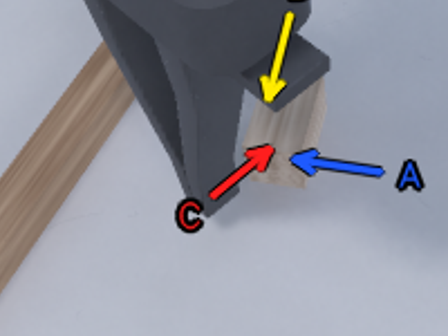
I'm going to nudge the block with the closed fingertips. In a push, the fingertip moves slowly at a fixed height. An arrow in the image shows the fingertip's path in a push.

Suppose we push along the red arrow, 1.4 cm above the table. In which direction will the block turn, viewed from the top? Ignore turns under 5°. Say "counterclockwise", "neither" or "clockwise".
neither
